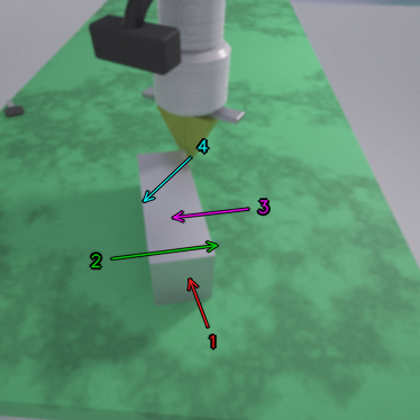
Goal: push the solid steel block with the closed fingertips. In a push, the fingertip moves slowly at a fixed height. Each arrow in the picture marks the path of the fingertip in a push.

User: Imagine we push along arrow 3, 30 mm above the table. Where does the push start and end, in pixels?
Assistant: From (248, 209) to (173, 217)

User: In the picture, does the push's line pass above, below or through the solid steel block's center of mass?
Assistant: Through it

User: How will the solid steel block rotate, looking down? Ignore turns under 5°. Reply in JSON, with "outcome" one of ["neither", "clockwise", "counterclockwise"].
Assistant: {"outcome": "neither"}
